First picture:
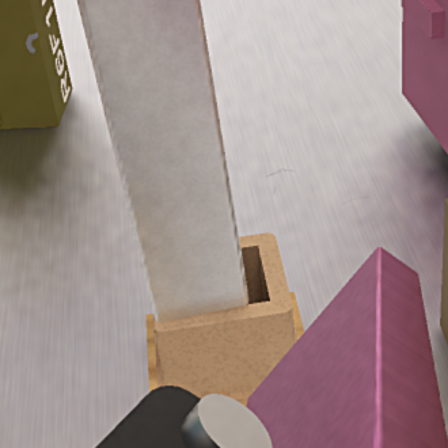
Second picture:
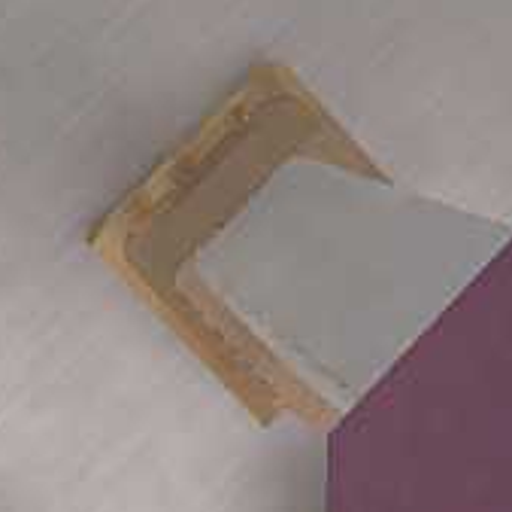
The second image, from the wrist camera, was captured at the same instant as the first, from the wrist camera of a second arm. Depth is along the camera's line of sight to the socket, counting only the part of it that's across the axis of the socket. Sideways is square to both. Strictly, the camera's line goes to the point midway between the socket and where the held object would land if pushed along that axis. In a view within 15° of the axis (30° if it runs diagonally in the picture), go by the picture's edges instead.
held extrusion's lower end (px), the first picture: (198, 284)
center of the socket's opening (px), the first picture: (218, 278)
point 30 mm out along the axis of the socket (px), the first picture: (202, 163)
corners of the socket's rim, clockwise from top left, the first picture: (169, 258), (258, 245), (270, 301), (174, 316)
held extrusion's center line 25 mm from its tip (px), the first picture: (179, 189)
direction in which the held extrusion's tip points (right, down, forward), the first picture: [0.05, 0.82, 0.58]
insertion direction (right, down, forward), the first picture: [0.02, 0.82, 0.57]
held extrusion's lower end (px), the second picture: (295, 261)
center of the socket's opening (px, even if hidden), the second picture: (325, 276)
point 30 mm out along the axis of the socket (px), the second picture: (414, 331)
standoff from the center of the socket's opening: 0.5 mm
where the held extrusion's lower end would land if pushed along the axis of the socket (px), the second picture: (294, 260)
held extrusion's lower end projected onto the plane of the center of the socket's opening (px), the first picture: (198, 286)
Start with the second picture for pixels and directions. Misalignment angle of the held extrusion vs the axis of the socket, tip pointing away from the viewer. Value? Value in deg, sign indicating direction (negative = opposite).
2
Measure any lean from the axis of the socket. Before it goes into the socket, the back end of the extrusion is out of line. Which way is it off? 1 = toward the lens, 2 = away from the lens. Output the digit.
1
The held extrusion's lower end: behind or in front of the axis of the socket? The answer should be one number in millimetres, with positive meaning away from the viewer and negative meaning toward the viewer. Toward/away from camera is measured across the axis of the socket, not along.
-4.7
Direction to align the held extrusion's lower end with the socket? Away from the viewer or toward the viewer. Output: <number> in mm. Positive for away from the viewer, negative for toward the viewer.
4.7
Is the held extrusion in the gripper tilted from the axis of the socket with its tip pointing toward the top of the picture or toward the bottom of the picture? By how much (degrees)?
down, 1°
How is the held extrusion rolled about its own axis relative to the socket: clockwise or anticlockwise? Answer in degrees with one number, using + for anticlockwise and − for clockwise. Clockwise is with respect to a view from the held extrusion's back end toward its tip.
1
